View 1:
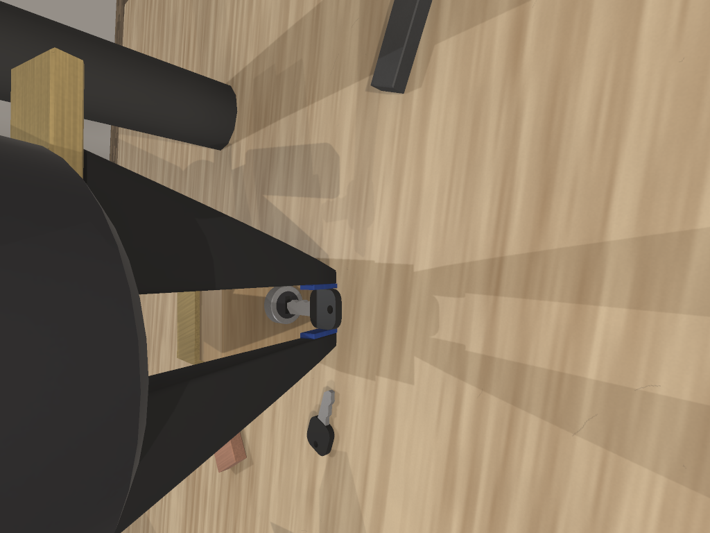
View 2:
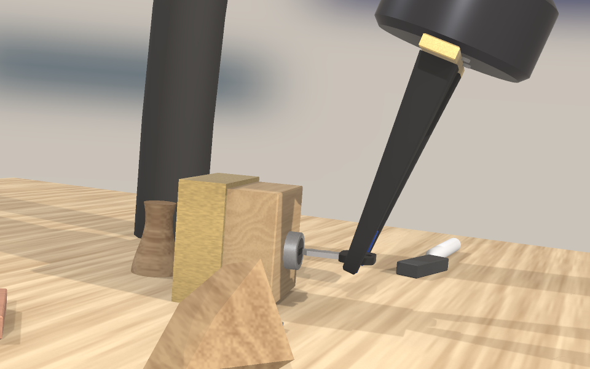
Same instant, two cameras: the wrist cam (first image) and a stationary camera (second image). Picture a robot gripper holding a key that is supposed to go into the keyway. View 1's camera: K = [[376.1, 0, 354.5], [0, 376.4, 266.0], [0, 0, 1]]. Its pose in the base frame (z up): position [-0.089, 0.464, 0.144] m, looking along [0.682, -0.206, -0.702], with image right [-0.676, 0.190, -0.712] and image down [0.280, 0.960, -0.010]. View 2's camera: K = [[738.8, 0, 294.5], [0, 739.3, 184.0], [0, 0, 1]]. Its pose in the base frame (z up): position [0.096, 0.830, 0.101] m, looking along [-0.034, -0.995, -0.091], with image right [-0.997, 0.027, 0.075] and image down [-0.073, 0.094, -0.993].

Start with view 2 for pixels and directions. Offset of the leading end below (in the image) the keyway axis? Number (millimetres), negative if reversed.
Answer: -0.2
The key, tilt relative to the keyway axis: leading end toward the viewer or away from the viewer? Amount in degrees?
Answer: 0 degrees
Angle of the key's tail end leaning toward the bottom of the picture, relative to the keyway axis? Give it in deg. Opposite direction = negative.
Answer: 0
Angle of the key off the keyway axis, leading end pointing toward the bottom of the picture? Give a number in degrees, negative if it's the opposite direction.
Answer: 0
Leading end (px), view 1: [289, 305]
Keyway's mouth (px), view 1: [287, 304]
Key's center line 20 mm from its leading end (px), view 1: [312, 307]
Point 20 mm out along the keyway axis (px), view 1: [311, 307]
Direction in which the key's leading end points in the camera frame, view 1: [-0.70, 0.02, 0.71]
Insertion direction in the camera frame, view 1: [-0.70, 0.02, 0.71]
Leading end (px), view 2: [303, 251]
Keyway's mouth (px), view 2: [300, 251]
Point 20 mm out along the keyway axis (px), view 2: [336, 255]
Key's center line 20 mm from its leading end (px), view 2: [339, 255]
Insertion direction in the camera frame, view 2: [-0.97, -0.09, 0.23]
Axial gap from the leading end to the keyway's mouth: 1.5 mm
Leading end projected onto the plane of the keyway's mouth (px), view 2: [300, 251]
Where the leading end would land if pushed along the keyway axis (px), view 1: [287, 304]
